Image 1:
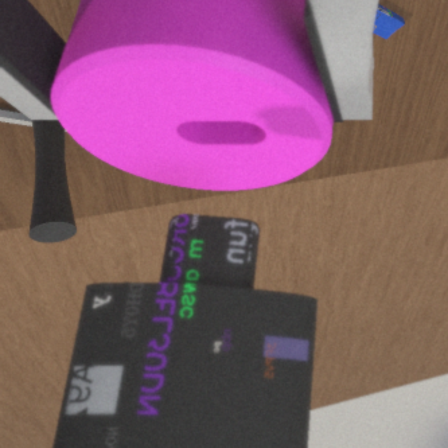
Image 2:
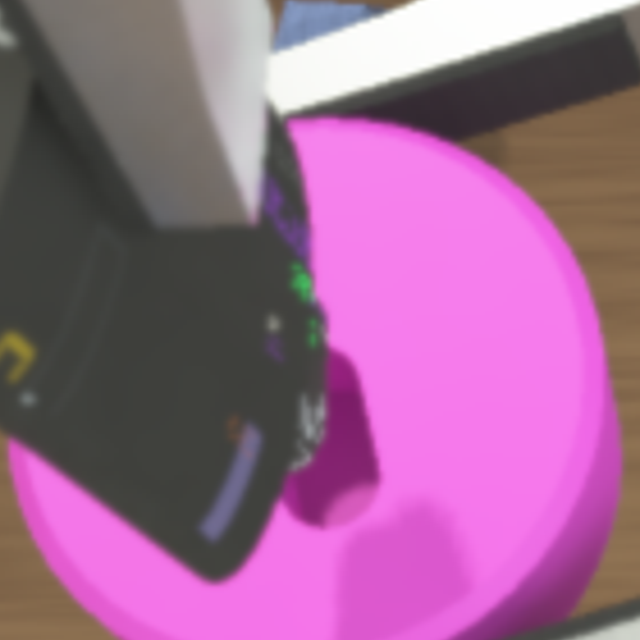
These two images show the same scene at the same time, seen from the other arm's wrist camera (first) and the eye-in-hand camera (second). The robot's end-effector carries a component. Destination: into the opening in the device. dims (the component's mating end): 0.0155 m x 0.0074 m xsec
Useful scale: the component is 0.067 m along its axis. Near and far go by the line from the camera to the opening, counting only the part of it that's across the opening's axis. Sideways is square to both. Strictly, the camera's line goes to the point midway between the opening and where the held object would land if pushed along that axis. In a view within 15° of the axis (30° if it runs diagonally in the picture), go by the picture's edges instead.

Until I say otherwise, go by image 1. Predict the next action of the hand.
Tilt the component's rear end 5° toward the viewer, pivoting on its leading end. Roll it 15° anticlockwise, as seen from its rear end. Shift the component 2 mm to the left. Then slide it straight in.
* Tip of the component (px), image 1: (215,222)
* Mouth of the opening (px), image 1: (221,133)
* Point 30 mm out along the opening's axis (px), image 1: (195,286)
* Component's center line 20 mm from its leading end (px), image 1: (200,338)
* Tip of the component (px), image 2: (282,383)
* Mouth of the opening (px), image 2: (320,435)
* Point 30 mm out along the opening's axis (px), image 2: (249,311)
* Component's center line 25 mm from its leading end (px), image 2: (182,273)
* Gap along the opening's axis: 18 mm
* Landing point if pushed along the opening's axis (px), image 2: (322,453)
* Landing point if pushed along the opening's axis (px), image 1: (230,133)
